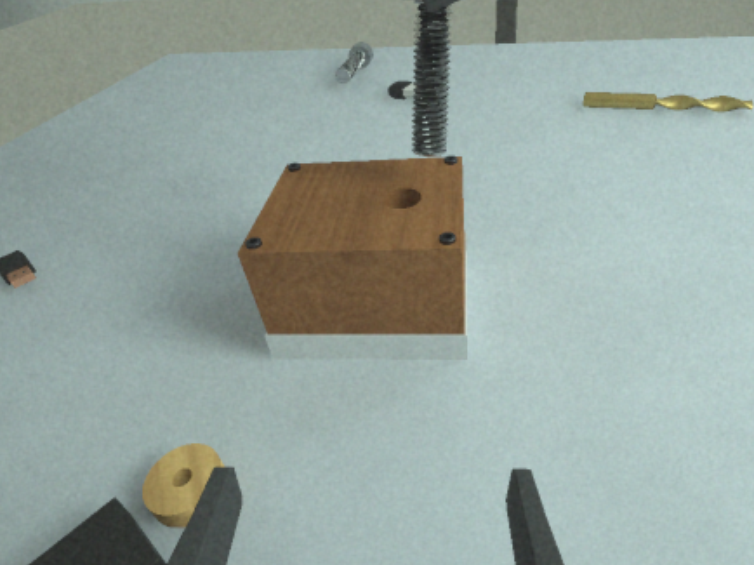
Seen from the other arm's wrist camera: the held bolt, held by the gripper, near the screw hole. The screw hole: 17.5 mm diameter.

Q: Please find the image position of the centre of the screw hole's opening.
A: (401, 198)
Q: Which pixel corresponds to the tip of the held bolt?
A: (429, 151)
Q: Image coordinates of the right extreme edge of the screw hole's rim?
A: (421, 196)
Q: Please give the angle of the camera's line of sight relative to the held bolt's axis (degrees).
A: 75 degrees
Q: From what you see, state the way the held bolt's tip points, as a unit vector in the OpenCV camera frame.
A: [-0.01, 0.88, 0.47]
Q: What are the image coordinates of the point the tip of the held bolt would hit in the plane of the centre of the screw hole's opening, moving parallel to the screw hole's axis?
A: (431, 180)
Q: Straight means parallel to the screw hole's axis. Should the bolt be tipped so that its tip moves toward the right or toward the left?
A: Its tip should move toward the right.
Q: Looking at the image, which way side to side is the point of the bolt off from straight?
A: Left
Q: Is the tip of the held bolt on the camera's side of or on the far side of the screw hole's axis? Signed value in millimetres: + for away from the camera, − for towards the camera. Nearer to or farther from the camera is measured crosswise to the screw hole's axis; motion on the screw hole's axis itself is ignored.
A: 14
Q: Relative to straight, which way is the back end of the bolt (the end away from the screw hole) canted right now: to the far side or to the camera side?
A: Far side
